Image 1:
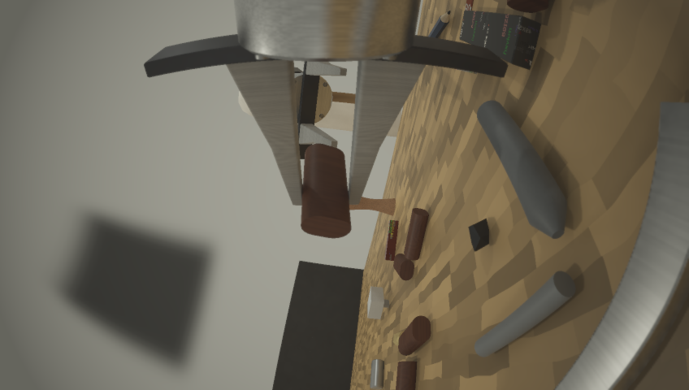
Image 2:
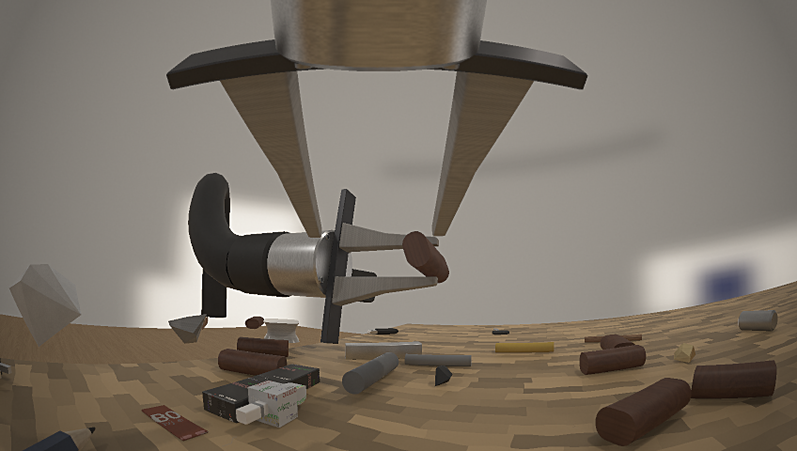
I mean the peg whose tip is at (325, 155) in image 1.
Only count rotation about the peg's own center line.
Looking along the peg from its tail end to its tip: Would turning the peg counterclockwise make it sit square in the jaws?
Yes
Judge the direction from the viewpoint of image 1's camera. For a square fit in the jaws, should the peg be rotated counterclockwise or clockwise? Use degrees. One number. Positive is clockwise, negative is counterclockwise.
-21
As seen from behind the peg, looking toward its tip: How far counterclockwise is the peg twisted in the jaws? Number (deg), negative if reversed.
-21
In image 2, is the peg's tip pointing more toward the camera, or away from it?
Toward
